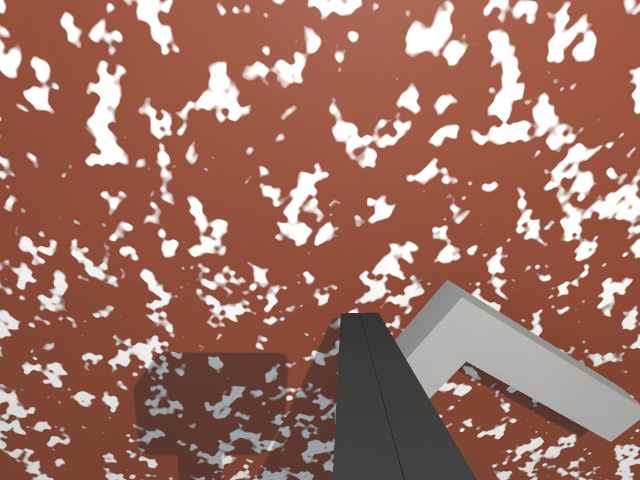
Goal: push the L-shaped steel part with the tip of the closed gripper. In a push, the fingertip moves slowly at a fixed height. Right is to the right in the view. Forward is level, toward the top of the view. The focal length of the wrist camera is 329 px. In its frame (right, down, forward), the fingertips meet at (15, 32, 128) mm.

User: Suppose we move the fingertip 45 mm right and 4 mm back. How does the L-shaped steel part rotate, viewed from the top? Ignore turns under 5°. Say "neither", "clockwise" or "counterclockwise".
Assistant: clockwise
